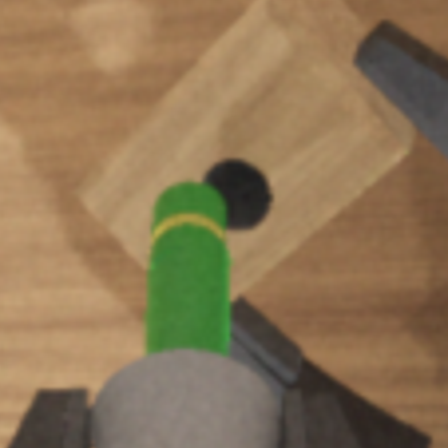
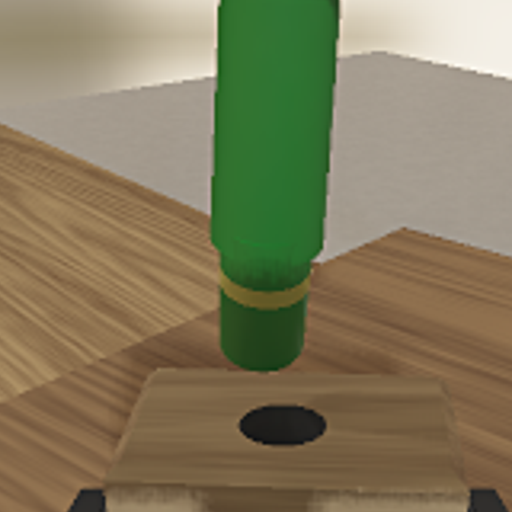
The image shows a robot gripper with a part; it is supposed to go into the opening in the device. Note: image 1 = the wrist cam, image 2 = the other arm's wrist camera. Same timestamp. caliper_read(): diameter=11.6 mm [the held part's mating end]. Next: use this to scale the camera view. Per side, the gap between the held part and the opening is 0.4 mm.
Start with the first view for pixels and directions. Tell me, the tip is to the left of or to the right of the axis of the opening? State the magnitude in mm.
Left, 4.9 mm

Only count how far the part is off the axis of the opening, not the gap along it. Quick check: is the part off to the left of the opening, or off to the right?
It's off to the left.

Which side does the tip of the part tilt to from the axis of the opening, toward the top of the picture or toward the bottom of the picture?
Up

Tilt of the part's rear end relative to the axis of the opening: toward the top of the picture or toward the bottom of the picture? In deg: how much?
Down, 9 degrees

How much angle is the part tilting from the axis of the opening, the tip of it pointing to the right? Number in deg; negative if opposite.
-15

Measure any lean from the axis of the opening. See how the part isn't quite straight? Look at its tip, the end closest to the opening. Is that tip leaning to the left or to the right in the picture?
Left
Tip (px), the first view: (189, 213)
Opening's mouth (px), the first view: (235, 195)
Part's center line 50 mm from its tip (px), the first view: (185, 413)
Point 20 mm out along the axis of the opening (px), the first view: (202, 240)
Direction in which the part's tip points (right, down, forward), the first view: [0.01, -0.69, 0.73]
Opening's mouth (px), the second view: (282, 424)
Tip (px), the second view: (261, 344)
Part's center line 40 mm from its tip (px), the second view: (277, 40)
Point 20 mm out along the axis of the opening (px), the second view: (283, 284)
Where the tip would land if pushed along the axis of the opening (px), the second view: (261, 411)
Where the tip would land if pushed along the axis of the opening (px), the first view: (206, 191)

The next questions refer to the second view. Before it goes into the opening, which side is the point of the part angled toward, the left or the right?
It's angled toward the left.

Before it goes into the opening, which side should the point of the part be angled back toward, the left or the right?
It should be angled back toward the right.

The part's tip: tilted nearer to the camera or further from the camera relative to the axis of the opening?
Further

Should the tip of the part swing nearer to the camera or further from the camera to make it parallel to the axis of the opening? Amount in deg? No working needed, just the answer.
Nearer, 18 degrees
